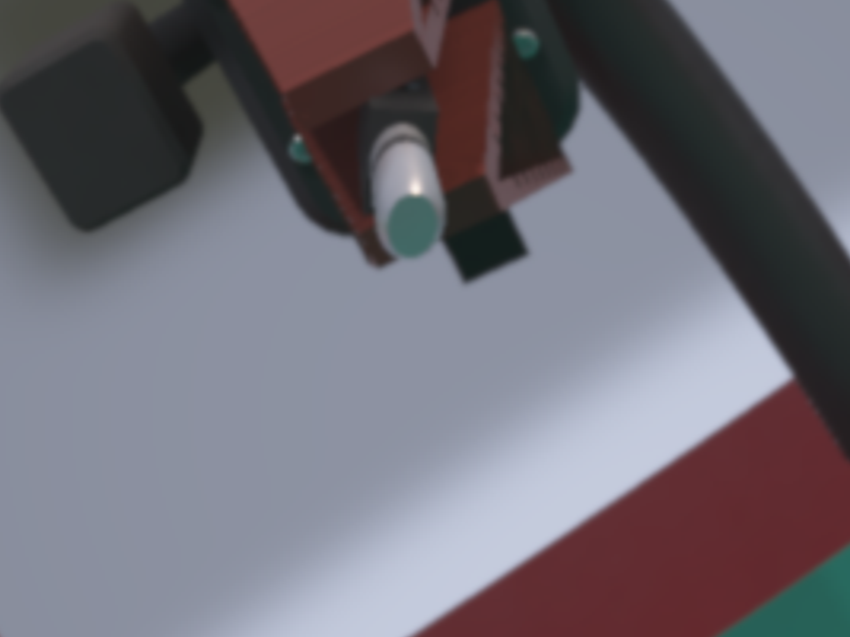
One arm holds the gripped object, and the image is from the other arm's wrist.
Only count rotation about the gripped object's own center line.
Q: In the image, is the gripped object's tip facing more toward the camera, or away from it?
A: toward
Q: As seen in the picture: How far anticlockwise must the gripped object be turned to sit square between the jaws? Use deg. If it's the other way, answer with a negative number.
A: 29.7
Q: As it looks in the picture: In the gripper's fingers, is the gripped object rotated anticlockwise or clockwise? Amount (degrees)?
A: 29.7° clockwise
